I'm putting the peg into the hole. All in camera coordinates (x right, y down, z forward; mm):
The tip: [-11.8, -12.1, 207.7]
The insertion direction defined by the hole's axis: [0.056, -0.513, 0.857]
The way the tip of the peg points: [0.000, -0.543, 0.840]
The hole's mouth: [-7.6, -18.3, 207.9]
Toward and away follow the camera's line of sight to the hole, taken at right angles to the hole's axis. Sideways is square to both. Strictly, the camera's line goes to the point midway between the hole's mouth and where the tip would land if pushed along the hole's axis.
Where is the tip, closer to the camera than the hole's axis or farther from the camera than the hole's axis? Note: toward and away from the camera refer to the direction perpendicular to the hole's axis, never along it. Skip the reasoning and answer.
farther
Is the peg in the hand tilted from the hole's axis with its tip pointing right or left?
left
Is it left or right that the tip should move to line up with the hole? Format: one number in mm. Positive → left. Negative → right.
-2.9
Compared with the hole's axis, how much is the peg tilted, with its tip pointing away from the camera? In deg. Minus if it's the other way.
-1
